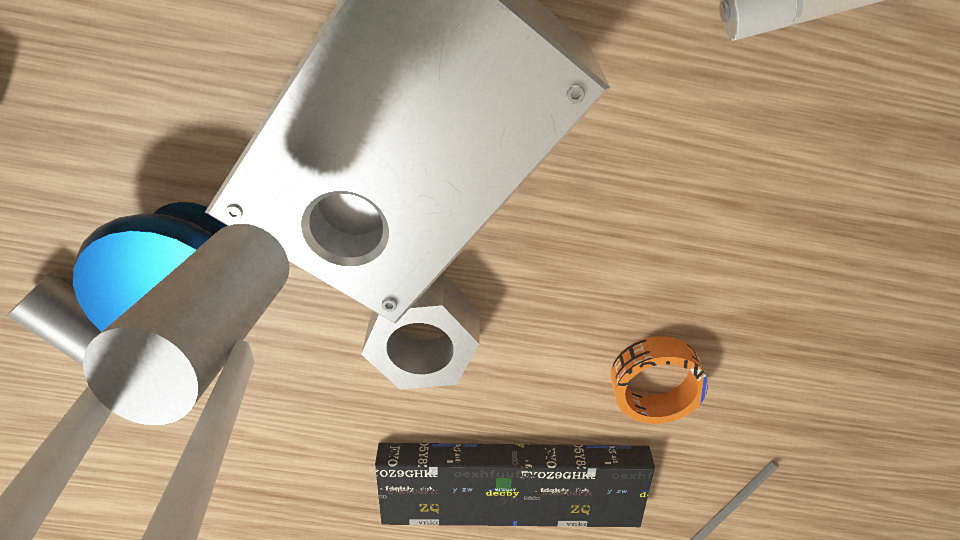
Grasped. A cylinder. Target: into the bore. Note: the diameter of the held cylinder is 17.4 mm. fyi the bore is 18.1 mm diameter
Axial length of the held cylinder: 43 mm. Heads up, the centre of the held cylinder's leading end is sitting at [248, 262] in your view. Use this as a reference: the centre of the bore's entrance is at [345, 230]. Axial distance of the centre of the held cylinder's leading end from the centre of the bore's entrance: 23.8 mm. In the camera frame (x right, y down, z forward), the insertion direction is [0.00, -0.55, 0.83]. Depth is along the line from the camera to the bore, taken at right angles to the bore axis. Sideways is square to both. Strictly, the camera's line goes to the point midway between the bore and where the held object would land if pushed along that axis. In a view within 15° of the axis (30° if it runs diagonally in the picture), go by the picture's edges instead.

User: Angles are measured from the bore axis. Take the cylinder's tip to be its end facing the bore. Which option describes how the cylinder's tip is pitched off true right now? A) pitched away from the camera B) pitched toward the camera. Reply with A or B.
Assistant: A
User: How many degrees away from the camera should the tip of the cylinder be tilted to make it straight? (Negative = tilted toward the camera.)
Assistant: -7°
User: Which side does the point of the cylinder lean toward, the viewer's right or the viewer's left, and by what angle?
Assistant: The viewer's right, 7°
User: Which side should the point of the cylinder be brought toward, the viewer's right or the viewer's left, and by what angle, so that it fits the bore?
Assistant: The viewer's left, 7°
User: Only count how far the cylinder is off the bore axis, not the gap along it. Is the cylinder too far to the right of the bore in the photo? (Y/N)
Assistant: N
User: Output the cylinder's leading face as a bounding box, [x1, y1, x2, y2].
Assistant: [207, 223, 289, 299]
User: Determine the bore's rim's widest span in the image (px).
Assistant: 76
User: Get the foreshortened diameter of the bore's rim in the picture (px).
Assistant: 62
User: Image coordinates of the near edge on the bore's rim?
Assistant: [358, 200]
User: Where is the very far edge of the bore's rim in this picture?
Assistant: [332, 257]
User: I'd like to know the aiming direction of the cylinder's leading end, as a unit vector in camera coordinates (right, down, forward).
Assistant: [0.06, -0.41, 0.91]
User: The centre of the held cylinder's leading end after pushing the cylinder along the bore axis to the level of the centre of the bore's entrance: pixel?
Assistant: [277, 208]
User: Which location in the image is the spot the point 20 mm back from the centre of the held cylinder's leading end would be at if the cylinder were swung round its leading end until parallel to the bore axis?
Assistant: [216, 321]
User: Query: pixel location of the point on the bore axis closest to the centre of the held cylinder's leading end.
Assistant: [326, 285]
